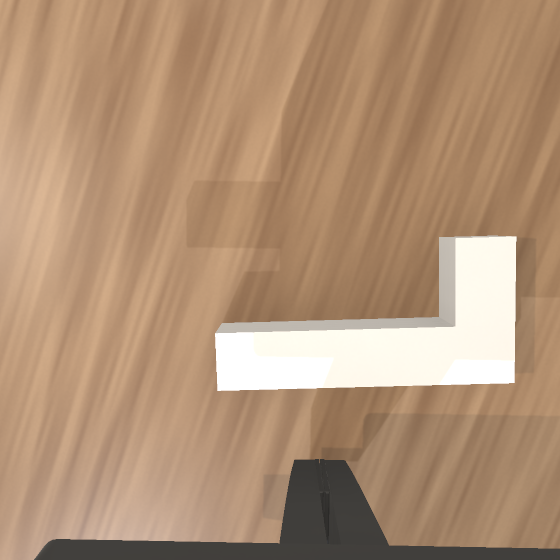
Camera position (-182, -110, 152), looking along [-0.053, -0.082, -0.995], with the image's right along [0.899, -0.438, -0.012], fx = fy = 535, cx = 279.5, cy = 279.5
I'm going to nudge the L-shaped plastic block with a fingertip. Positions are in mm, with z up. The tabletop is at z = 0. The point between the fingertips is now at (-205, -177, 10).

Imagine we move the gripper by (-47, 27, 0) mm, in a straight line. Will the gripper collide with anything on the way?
No.

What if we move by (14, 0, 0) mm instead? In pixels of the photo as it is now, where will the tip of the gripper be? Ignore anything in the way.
(366, 463)

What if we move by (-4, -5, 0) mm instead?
(312, 508)

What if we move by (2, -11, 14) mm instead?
(347, 548)
